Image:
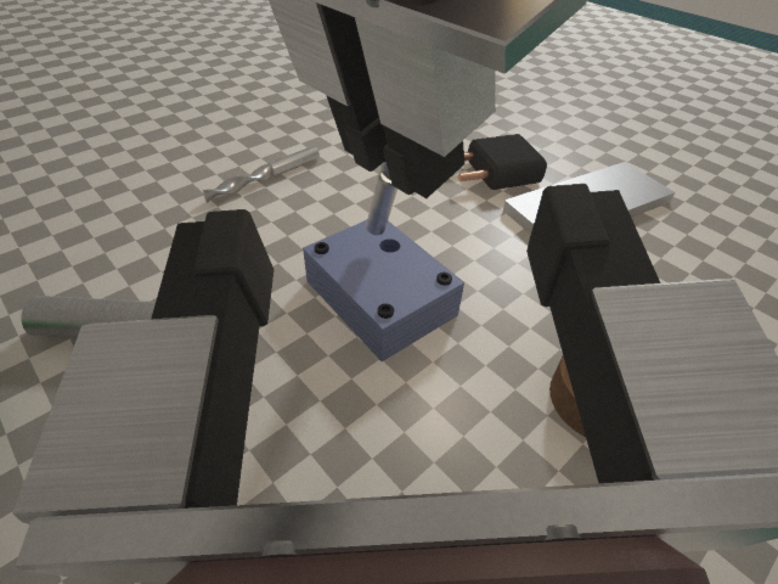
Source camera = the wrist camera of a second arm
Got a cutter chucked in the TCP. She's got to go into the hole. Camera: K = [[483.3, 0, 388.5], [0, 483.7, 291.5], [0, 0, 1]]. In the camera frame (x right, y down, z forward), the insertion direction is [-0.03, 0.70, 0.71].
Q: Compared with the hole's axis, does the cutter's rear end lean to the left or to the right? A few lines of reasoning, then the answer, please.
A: Leading end at (375, 228)
20 mm back along its center line: (384, 196)
If it were straight, that would be at (375, 184)
The difference has a component of 8.8 px to the right
At about 2.74 px/mm, that's 8.8 / 2.74 = 3.2 mm
Its rear end leans asin(3.2 / 20) = 9° that way, so its leading end points to the left
Answer: Right
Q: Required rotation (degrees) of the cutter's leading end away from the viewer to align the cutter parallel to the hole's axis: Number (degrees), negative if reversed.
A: -16
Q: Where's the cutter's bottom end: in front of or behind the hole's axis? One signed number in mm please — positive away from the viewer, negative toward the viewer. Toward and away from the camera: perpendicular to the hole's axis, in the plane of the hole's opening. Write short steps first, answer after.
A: Leading end at (375, 228), hole at (390, 245)
Gap along the axis ≈ 7.6 mm
Pushed straight in, it lands at (375, 242)
Its miss has a component of 2.3 px away from the viewer
Scale that way ≈ 1.57 px/mm
Offset = 2.3 / 1.57 = 1.5 mm
Answer: 1.5
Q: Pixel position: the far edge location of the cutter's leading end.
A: (375, 221)
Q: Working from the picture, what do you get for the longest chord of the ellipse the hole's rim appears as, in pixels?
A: 21 px
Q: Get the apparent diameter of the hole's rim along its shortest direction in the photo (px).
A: 14 px
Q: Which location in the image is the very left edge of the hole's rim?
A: (379, 245)
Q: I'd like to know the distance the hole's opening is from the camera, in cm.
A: 19.7 cm
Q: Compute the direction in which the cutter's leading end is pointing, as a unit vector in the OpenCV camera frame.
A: [-0.19, 0.47, 0.86]
